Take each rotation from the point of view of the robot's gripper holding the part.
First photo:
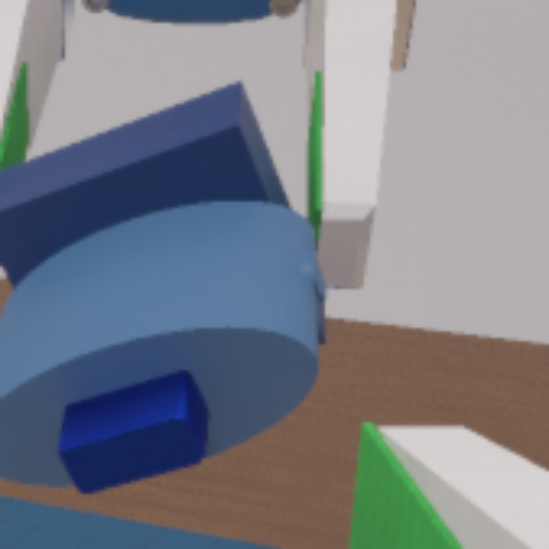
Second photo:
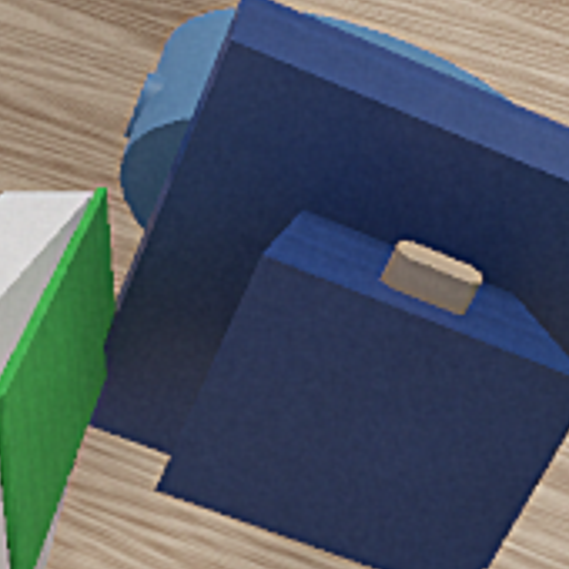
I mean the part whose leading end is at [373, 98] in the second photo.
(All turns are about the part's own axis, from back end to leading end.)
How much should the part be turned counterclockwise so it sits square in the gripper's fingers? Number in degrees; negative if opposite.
24
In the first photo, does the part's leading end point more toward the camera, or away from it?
Toward
